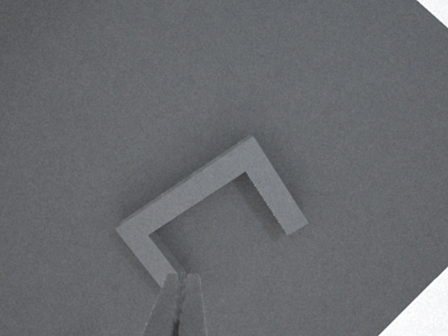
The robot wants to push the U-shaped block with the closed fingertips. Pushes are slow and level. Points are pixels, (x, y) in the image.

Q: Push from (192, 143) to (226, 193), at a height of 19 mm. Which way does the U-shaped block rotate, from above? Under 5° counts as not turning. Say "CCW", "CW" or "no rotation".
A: CW
